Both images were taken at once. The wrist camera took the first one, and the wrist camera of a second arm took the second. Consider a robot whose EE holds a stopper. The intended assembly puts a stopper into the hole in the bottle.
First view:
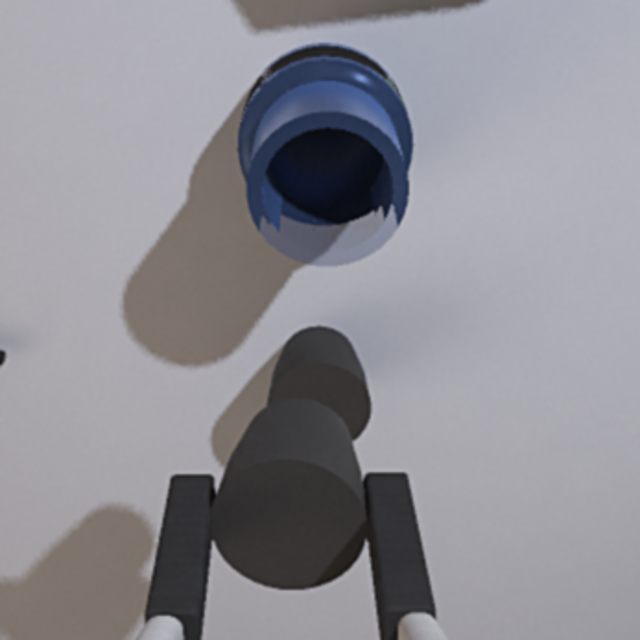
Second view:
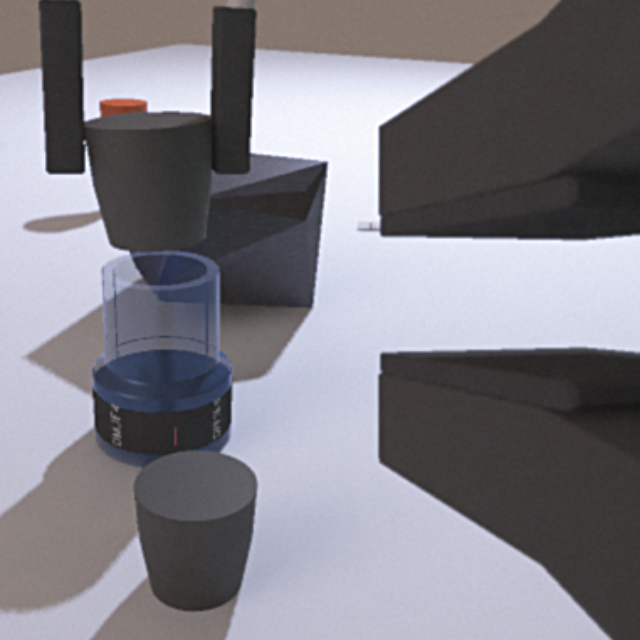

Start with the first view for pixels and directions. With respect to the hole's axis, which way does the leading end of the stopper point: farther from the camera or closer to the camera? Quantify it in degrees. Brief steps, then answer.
If it were straight, the stopper would be seen about 35° from end-on
It's seen about 32° from end-on
Its rear end leans 35 - 32 = 3° closer to the camera, so its leading end points farther from the camera
Answer: 3° farther

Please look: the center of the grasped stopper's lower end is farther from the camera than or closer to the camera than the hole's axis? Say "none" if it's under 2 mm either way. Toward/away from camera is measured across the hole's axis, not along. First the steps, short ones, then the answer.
The first view: leading end at (298, 445), hole at (327, 192)
The second view: leading end at (157, 238), hole at (160, 269)
Let g be the gap along the axis, d the offset away from the first view's camera, and s the offset to the right in the first view
s ≈ -5.5 mm
In the first view it looks 43.7 mm out along the axis: 0.32 g + 0.94 d + 0.05 s = 43.7
In the second view it looks 5.9 mm out along the axis: 0.94 g - 0.33 d + 0.04 s = 5.9
Solving: g = 20.5 mm, d = 39.8 mm
Answer: farther

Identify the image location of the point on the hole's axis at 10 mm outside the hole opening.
(328, 211)

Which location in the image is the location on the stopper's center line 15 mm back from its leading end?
(292, 495)

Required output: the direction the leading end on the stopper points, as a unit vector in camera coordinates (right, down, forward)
[0.07, -0.38, 0.92]

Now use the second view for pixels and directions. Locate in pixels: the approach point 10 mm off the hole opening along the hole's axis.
(160, 230)

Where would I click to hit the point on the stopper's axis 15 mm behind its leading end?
(151, 162)

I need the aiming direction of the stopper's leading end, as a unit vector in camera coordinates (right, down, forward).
[0.03, 0.94, 0.34]

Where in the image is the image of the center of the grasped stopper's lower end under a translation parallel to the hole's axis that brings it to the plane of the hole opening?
(159, 334)

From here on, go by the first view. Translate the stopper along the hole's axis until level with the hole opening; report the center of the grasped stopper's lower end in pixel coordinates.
(299, 384)
